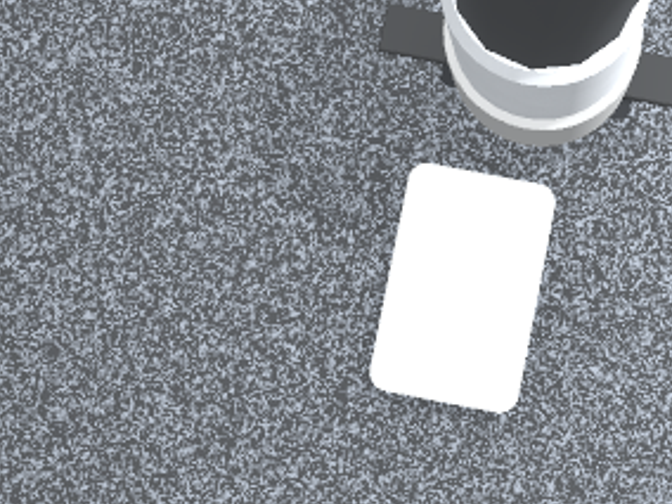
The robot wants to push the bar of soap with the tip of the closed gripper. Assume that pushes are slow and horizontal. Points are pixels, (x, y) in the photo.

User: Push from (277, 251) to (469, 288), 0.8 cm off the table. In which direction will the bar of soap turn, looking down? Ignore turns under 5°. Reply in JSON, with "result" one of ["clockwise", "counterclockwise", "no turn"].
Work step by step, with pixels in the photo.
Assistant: In the photo, it goes mostly right.
The center of mass is at (464, 287).
The push's line passes through the center of mass.
Pushing right, through the center of mass, slides it with almost no turn.
Answer: {"result": "no turn"}
